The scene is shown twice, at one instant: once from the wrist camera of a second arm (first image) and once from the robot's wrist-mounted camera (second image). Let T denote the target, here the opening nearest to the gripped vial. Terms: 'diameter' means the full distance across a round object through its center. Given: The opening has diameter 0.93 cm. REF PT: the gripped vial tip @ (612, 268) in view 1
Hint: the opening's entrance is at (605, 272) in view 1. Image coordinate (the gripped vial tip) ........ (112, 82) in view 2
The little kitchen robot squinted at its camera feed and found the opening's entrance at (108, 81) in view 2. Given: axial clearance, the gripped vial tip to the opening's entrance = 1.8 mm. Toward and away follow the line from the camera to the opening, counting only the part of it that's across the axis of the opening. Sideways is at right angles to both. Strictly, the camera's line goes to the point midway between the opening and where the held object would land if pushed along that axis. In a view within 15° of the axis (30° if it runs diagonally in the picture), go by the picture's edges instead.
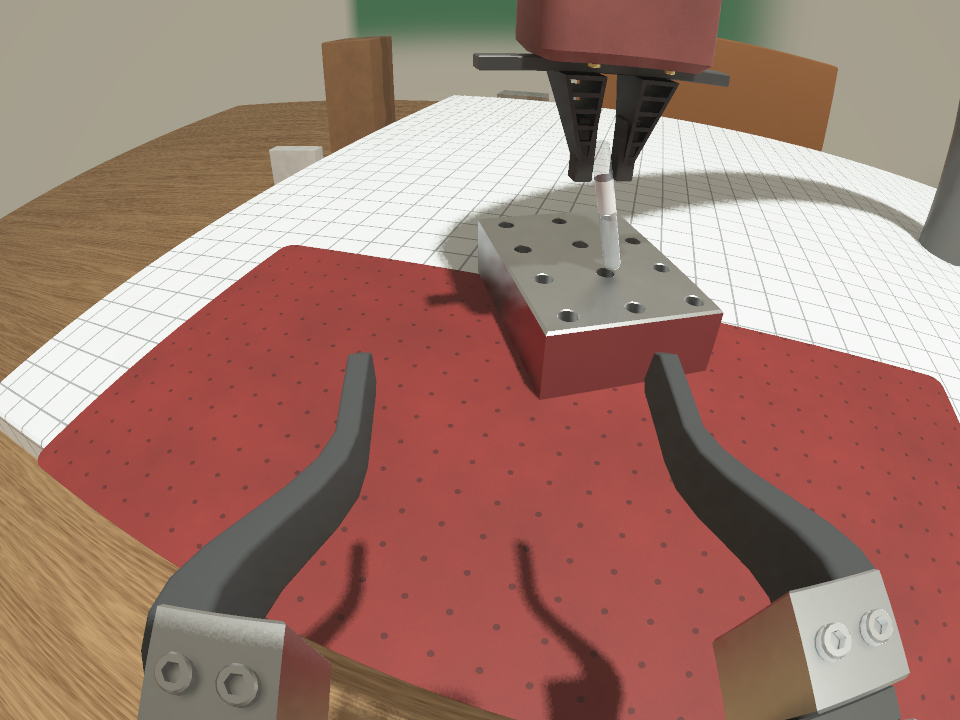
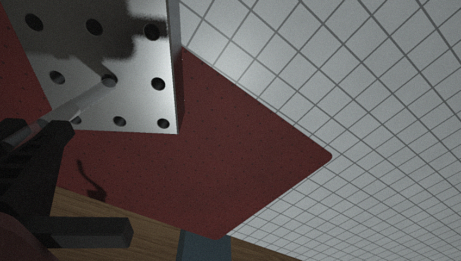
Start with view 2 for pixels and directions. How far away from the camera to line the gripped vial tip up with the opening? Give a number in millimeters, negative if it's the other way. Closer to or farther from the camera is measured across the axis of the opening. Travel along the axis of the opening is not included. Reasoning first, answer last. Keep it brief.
View 2: tip at (112, 82), opening at (108, 81)
View 1: tip at (612, 268), opening at (605, 272)
Let g be the gap along the axis, d the offset away from view 2's camera, and s the offset downward in view 2
s ≈ 2.5 mm
In view 2 it looks -1.3 mm out along the axis: 0.58 g + 0.82 d - 0.01 s = -1.3
In view 1 it looks 2.5 mm out along the axis: 0.89 g - 0.44 d - 0.16 s = 2.5
Solving: g = 1.8 mm, d = -2.9 mm
=> 2.9
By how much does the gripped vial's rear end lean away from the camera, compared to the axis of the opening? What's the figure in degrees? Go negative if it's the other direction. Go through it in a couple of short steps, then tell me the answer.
If it were straight, the gripped vial would be seen about 35° from end-on
It's seen about 47° from end-on
Its rear end leans 47 - 35 = 12° away from the camera, so its tip points towards the camera
=> 12
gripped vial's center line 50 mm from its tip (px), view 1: (604, 181)
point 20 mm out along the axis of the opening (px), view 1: (610, 237)
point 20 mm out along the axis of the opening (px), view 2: (94, 93)
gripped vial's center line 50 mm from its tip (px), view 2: (49, 123)
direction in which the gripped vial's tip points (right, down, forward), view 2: [0.21, -0.60, 0.78]
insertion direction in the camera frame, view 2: [-0.03, -0.59, 0.81]
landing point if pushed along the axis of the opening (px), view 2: (114, 81)
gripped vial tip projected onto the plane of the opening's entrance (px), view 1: (611, 272)
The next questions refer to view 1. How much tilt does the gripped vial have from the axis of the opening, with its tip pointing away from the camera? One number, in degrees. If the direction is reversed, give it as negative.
9
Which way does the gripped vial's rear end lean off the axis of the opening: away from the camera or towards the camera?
towards
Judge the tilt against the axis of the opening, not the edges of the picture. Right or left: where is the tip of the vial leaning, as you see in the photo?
right
